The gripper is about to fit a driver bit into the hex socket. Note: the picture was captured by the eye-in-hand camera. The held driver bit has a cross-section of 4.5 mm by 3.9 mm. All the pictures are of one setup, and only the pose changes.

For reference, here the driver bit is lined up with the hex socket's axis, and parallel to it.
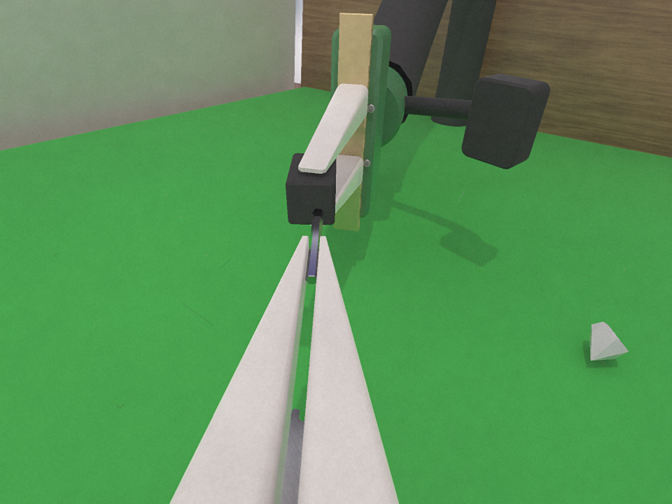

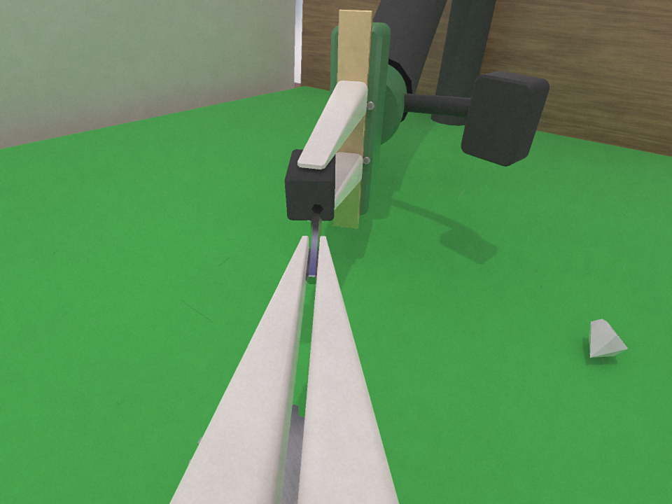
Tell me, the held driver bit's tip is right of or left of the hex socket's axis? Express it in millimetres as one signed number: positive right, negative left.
0
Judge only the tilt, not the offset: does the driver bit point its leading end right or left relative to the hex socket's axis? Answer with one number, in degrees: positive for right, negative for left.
-1
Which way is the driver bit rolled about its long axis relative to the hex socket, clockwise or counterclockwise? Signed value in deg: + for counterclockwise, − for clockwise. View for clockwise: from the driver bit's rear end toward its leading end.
0
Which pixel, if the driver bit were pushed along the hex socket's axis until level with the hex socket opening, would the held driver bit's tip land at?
[317, 211]
